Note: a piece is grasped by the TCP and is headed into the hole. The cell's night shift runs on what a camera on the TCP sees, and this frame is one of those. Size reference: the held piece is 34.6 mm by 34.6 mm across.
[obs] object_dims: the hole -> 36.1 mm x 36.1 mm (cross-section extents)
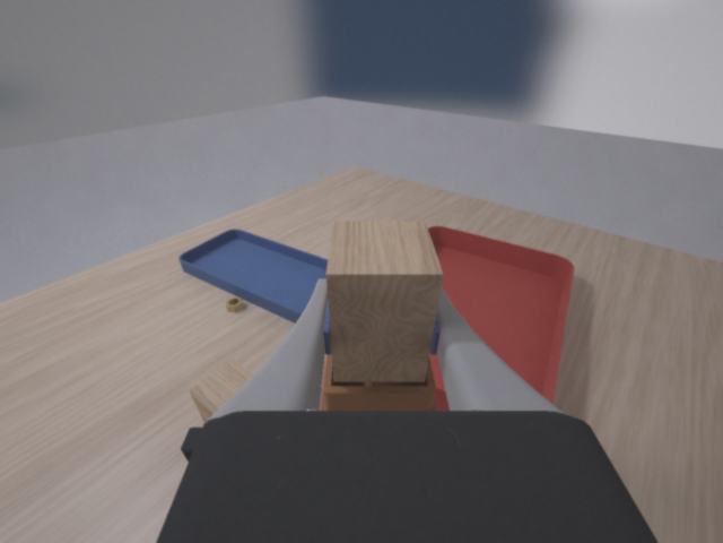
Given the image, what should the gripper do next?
It's lined up and straight, so guide it straight in.
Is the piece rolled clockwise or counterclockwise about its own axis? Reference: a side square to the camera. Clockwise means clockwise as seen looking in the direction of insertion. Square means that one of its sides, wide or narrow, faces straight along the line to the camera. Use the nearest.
Counterclockwise
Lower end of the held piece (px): x=377, y=347
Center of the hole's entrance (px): x=377, y=348
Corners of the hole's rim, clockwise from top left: x=337, y=319, x=414, y=319, x=426, y=385, x=332, y=385
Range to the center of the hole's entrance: 14.8 cm
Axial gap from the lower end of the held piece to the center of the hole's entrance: 1.7 mm
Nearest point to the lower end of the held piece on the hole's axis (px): x=377, y=346
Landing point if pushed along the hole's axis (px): x=377, y=349
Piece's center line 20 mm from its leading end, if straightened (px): x=378, y=311
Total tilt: 0.1°
